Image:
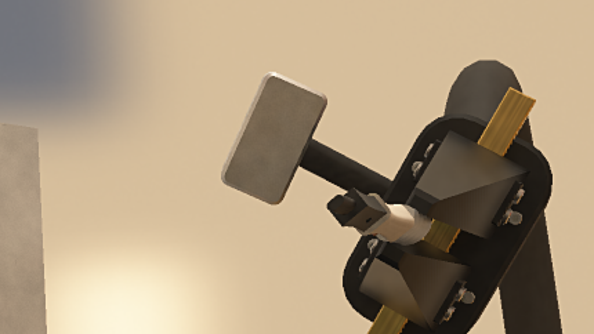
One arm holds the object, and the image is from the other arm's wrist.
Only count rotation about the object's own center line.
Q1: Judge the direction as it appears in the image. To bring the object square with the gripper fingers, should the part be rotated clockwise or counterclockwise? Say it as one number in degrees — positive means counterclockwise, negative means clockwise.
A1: 21
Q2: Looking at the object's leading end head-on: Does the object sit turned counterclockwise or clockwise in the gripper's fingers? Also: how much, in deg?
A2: Clockwise, 21°
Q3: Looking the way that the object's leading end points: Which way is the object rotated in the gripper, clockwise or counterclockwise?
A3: Counterclockwise
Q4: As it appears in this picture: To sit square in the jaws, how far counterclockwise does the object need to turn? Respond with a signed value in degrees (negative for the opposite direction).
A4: 21
